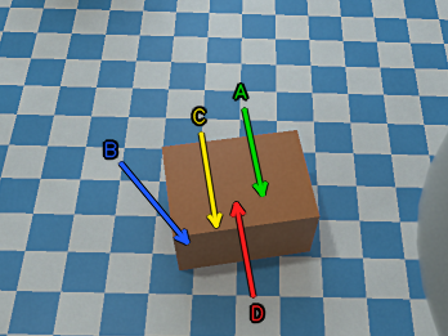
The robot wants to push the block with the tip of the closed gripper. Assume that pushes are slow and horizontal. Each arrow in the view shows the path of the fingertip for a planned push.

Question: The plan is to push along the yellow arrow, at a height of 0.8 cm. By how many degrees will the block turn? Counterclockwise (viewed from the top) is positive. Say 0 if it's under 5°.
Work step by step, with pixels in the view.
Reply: The push goes from (201, 133) to (216, 225).
In the view, it goes mostly down.
The center of mass is at (237, 200). Projected to the push's height, it's at (237, 212).
The push's line passes left of the center of mass.
Pushing down, left of the center of mass, turns it counterclockwise.
Answer: 43
